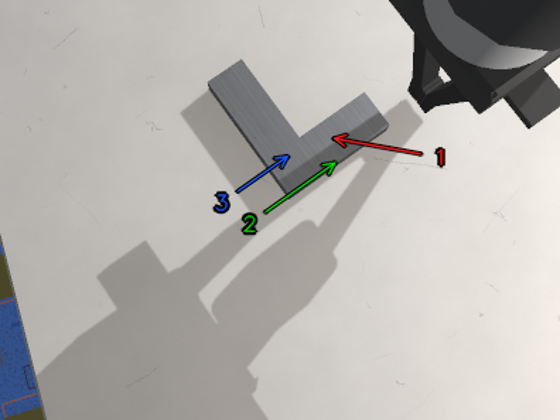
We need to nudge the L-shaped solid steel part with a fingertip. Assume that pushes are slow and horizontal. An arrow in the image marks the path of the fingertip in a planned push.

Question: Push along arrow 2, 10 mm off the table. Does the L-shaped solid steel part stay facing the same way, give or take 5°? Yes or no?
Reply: No
